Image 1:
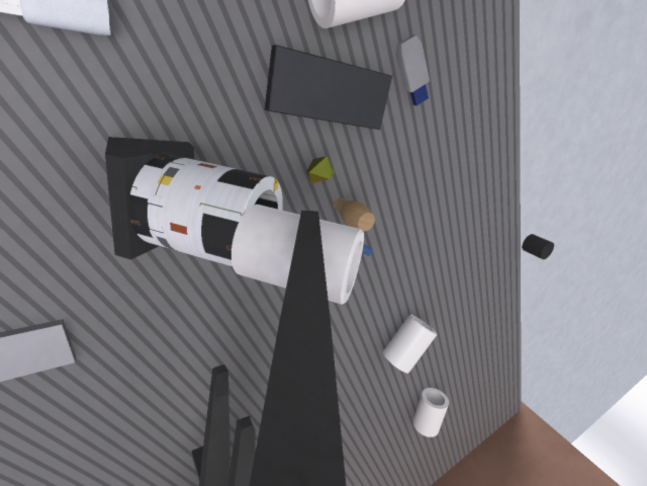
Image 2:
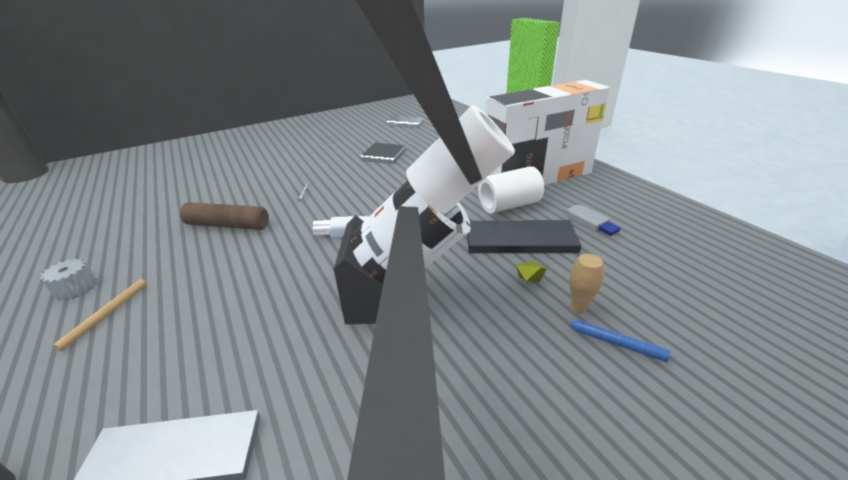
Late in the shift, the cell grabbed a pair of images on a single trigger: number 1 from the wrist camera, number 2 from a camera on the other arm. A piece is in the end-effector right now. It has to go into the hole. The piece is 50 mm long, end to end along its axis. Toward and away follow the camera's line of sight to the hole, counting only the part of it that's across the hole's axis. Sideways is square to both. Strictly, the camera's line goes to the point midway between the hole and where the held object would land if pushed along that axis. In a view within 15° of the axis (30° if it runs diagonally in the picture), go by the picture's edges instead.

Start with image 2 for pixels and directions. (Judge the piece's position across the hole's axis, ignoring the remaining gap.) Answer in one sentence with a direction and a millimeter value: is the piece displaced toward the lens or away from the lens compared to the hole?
It is displaced 8.0 mm toward the lens.
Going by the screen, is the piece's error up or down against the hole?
The error is up on the screen.
